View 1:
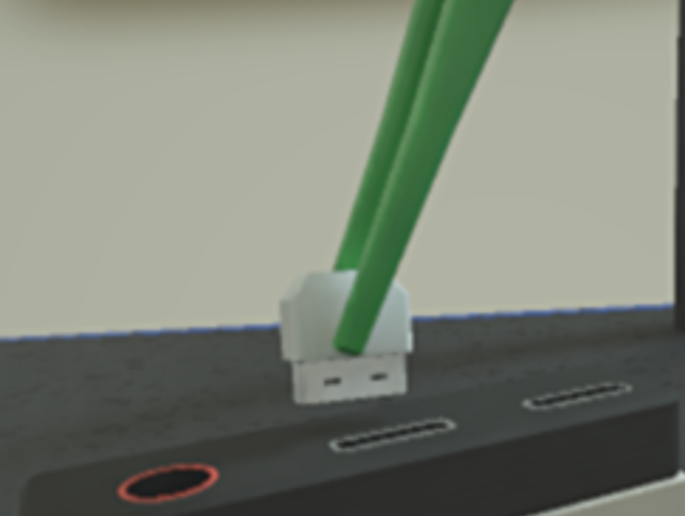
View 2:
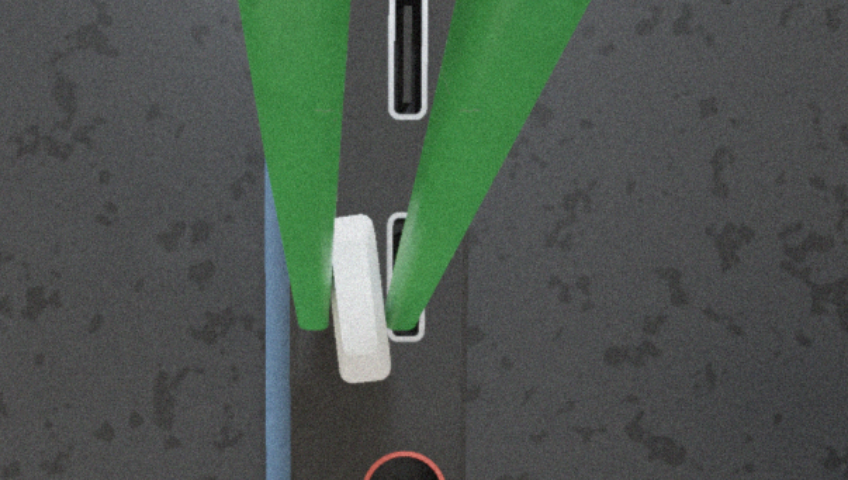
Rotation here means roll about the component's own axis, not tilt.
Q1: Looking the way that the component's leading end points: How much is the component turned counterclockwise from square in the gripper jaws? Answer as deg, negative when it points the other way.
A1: 7

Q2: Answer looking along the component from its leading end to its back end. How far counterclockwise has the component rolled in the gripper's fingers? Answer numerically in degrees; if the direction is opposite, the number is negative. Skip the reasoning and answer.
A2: -7
